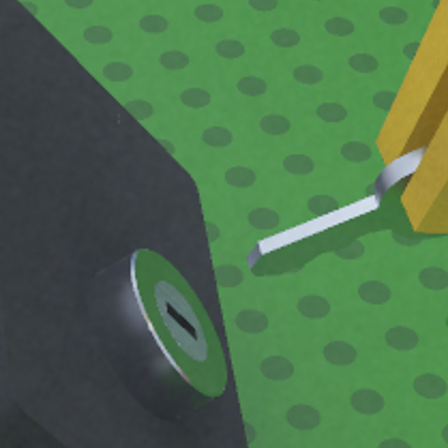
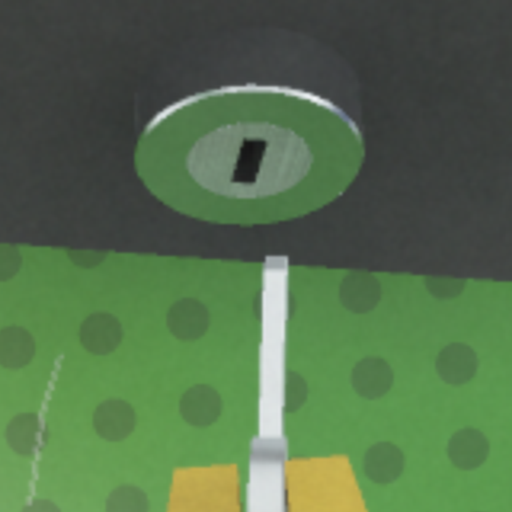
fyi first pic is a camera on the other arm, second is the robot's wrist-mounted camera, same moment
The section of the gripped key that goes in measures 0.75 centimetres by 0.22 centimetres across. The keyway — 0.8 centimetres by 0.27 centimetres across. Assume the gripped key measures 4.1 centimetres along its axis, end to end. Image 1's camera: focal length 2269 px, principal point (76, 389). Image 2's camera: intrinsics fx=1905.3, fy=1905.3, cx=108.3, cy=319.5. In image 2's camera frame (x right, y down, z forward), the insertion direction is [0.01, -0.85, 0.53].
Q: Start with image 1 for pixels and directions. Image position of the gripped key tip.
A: (250, 266)
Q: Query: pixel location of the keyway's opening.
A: (181, 321)
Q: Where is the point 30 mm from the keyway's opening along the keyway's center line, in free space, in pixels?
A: (353, 224)
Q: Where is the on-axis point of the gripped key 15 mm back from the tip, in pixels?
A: (344, 228)
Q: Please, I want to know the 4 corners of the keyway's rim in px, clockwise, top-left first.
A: (165, 300), (195, 328), (197, 341), (167, 313)
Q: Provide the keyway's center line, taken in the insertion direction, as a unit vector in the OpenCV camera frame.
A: [-0.81, 0.45, 0.38]
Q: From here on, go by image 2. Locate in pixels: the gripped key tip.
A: (276, 260)
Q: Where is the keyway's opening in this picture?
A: (249, 161)
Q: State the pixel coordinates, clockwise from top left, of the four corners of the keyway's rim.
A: (243, 137), (268, 139), (254, 183), (230, 181)
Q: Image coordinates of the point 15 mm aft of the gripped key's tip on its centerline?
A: (273, 393)
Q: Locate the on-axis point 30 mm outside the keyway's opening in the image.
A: (257, 401)
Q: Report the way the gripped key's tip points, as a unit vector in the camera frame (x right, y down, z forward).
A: [0.06, -0.91, 0.40]
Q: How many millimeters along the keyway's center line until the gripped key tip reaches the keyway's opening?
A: 13.0 mm
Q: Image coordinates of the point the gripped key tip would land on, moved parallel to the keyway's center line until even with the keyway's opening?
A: (272, 160)
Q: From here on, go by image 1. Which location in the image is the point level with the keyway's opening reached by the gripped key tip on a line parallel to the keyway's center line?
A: (177, 307)
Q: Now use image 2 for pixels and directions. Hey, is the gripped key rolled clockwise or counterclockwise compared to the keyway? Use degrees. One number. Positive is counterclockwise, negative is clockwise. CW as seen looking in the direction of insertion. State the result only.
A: +13
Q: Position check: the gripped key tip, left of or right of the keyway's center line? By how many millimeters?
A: 2.5 mm right
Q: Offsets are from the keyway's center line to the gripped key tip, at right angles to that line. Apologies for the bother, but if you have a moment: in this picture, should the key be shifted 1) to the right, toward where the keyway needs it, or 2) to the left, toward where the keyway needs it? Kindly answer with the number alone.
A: 2
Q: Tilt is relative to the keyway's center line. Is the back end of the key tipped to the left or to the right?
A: left
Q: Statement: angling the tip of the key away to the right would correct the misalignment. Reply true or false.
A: false
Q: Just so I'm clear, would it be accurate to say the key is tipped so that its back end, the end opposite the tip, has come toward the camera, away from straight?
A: No
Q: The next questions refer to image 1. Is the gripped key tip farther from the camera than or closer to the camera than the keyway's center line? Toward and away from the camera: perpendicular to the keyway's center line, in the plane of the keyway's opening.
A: farther
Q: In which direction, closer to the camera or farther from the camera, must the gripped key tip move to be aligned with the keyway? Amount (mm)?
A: 1.5 mm closer
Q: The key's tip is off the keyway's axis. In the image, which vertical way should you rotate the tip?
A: Down
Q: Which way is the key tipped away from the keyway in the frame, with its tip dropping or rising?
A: rising
